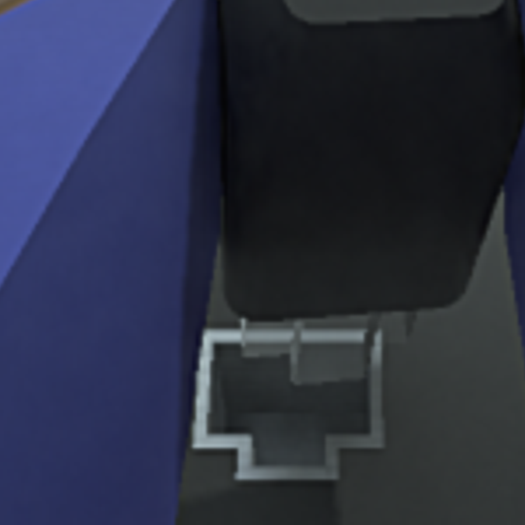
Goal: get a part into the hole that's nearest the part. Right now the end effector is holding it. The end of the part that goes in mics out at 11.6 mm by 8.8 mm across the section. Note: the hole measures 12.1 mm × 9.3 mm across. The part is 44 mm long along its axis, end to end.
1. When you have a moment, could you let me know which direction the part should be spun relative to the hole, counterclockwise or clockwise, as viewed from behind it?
Clockwise
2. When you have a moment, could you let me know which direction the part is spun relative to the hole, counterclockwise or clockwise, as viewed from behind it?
Counterclockwise
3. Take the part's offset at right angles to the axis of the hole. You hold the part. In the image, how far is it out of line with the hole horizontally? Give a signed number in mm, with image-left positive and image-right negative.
-2.7 mm
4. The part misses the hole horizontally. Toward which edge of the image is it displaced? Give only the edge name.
right
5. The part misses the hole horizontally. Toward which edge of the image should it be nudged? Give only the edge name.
left
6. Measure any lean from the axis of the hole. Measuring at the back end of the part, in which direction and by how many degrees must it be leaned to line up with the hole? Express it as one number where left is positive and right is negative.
+5°
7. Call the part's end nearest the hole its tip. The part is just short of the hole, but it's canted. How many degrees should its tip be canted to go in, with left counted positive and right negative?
-5°
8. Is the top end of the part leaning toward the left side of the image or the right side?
Right side
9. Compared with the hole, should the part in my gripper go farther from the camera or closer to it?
It should go closer to the camera.
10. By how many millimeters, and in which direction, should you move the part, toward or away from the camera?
2.3 mm toward the camera
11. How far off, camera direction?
2.3 mm too far from the camera.
